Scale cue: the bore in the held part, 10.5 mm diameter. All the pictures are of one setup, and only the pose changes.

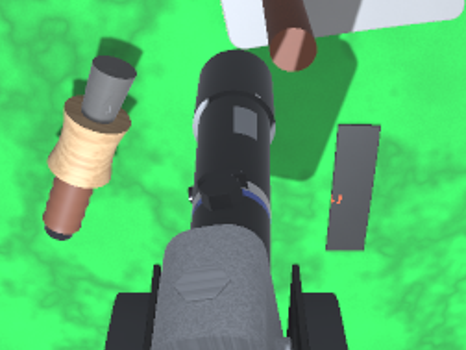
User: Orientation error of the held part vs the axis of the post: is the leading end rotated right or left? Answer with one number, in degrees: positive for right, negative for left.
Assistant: 1
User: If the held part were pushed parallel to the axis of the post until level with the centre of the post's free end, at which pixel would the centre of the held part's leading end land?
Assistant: (235, 60)
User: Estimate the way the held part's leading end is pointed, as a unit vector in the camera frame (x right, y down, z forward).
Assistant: [0.03, -0.65, 0.76]

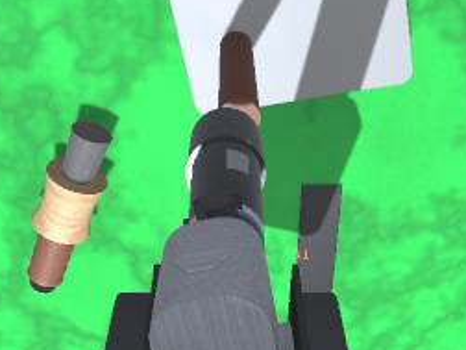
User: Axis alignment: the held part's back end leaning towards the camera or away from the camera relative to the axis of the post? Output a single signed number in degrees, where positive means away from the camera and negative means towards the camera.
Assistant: -6
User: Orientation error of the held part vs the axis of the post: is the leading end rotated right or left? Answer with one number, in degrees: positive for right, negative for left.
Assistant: 0
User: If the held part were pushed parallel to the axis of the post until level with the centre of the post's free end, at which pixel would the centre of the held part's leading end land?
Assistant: (225, 102)
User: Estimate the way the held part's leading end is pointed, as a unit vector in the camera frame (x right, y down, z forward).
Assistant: [0.00, -0.50, 0.87]

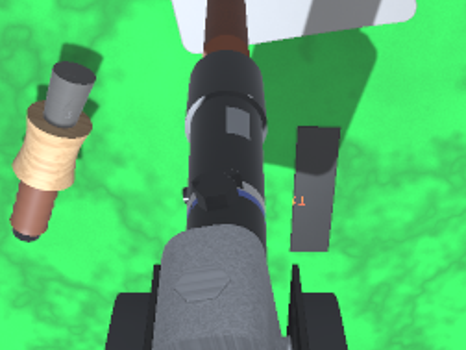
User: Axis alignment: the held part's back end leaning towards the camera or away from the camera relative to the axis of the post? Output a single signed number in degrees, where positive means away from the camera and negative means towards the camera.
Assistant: 0
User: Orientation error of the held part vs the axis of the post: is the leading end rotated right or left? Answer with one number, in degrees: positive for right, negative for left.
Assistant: 0
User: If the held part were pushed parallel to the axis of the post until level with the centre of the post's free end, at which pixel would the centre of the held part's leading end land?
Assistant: (226, 56)
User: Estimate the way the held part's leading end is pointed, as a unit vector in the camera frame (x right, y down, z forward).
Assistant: [0.00, -0.65, 0.76]
